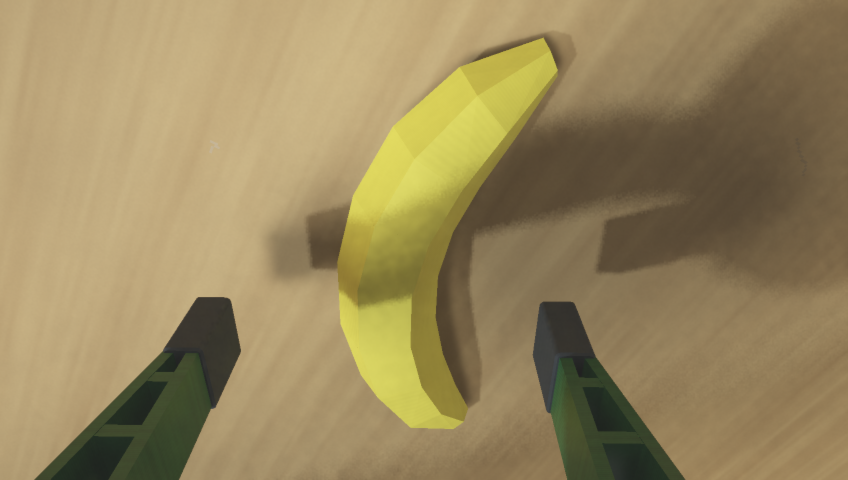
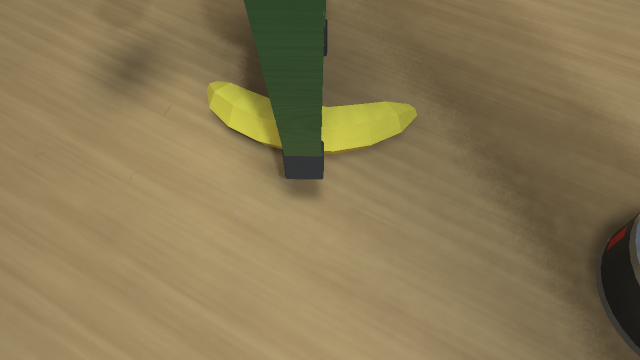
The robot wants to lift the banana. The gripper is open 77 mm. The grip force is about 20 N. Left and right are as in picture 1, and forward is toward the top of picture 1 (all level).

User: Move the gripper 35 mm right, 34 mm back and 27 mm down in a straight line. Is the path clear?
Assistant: No
